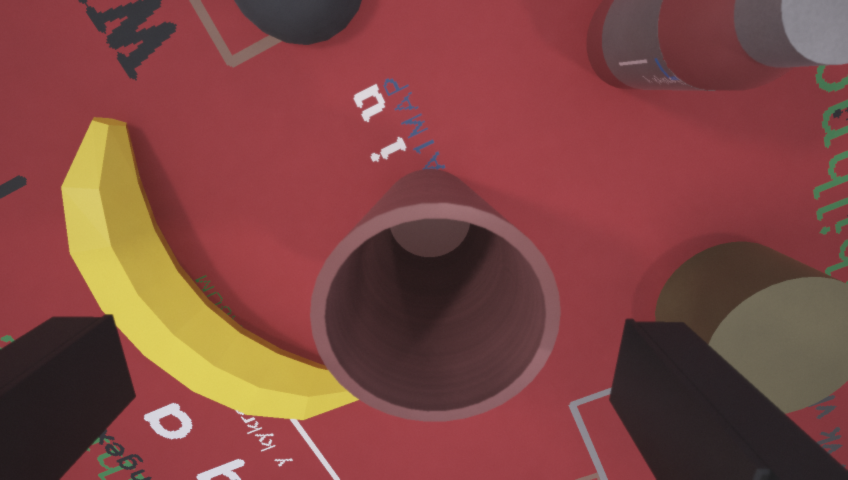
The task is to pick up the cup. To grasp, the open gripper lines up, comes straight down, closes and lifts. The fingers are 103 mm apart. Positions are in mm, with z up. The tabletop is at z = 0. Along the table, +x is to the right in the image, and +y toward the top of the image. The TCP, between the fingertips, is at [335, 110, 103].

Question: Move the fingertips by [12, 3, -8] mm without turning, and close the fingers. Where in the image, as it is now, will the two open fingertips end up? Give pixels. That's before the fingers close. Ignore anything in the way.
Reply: [198, 325] and [655, 329]

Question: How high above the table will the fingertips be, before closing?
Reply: 95 mm

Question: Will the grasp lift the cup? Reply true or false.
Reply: false

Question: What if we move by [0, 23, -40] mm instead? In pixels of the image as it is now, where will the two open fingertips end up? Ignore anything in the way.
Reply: [202, 200] and [568, 204]

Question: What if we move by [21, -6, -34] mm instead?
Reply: [282, 302] and [634, 306]

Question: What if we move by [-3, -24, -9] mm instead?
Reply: [159, 415] and [572, 418]

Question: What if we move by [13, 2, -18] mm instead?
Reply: [225, 307] and [639, 310]

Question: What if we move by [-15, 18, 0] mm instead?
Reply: [23, 276] and [552, 281]

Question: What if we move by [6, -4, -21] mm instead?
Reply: [207, 319] and [604, 322]

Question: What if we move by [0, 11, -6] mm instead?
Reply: [131, 294] and [612, 298]
